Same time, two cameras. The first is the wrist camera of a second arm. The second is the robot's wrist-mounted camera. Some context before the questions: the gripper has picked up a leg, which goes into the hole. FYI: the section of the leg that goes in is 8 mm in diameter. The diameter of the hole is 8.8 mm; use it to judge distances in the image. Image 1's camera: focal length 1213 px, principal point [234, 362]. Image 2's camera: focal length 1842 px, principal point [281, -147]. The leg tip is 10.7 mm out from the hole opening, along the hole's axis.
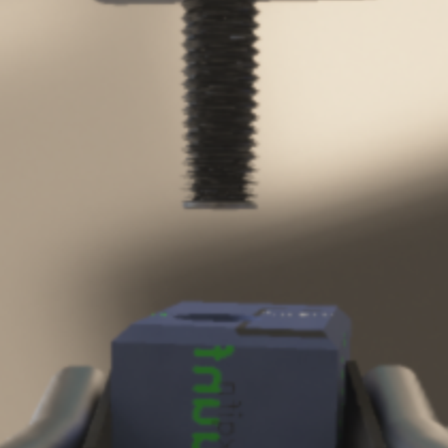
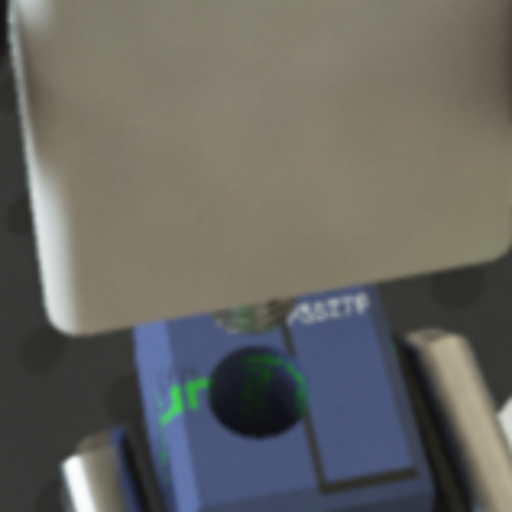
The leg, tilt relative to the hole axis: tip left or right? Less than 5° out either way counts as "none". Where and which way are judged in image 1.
none
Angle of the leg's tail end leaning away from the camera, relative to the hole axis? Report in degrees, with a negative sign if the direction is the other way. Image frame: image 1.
1
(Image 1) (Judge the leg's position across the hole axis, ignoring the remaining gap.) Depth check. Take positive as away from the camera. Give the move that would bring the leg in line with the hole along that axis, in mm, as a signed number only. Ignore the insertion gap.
-2.5
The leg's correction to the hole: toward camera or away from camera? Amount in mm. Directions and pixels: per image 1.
Toward camera, 2.5 mm.
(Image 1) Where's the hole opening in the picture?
[217, 317]
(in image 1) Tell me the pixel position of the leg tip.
[220, 208]
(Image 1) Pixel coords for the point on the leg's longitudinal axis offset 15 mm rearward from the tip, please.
[220, 55]
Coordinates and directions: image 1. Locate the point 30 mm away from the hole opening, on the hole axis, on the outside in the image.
[222, 6]
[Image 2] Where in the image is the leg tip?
[251, 295]
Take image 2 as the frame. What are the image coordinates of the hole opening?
[258, 391]
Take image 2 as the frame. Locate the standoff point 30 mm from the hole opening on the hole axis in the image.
[263, 176]
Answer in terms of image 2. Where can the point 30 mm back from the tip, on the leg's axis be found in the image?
[243, 49]
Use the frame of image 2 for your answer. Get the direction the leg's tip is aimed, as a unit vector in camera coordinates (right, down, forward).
[0.01, 0.73, 0.68]
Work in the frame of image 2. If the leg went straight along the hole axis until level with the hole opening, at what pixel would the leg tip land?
[250, 365]
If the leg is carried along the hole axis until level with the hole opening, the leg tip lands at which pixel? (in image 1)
[218, 315]
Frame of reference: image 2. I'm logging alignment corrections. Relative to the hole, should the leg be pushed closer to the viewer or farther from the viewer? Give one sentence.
It should be pushed closer to the viewer.
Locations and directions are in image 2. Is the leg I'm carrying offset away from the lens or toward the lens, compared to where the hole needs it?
It's offset away from the lens.
